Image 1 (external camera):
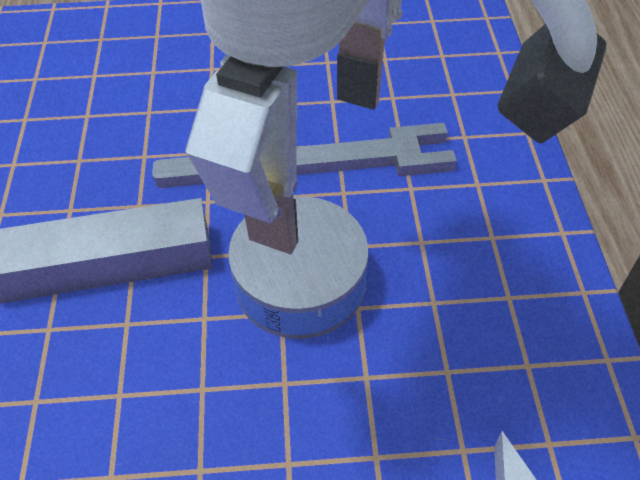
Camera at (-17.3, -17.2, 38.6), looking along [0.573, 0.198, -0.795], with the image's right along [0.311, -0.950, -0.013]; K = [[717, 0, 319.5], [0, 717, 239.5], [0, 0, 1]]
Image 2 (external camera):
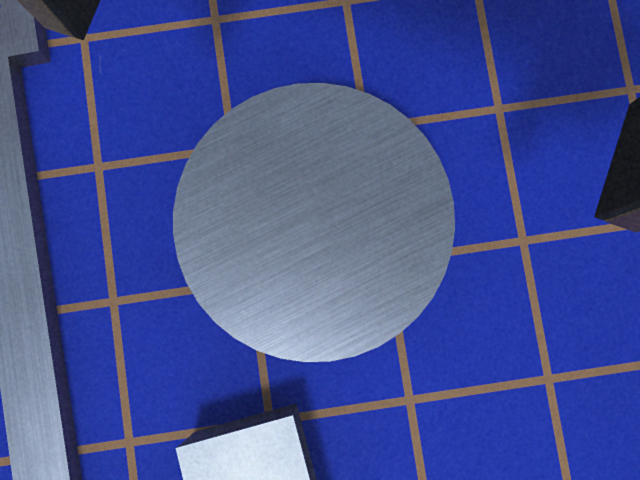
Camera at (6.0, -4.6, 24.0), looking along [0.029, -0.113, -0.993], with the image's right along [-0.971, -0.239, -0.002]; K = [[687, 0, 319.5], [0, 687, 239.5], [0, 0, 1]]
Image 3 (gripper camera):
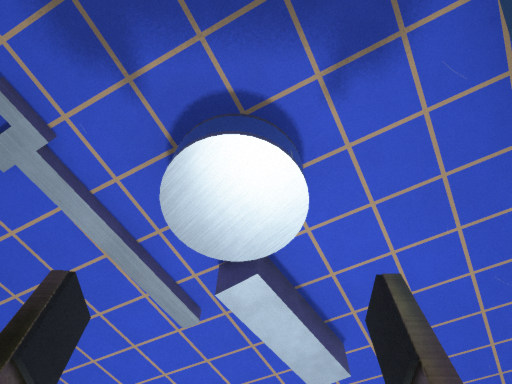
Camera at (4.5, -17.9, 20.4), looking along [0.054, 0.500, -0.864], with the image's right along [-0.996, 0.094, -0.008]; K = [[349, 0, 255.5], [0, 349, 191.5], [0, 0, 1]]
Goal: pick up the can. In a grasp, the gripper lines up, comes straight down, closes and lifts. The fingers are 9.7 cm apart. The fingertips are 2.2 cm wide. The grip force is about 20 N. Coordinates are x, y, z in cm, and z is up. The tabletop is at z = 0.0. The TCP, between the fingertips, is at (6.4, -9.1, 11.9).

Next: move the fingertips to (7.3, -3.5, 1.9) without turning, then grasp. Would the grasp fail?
Yes

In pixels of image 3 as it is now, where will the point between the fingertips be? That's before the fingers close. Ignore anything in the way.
(237, 242)
